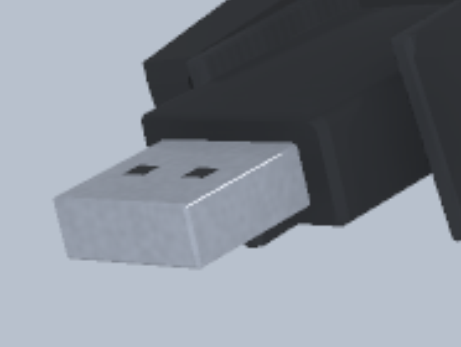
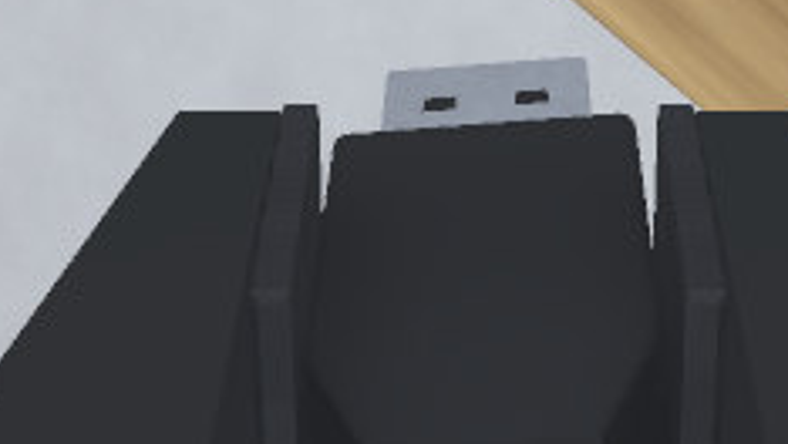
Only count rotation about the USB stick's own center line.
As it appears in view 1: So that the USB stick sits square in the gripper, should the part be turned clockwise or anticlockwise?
Anticlockwise
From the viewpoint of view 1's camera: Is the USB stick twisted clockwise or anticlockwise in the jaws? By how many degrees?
Clockwise, 5°
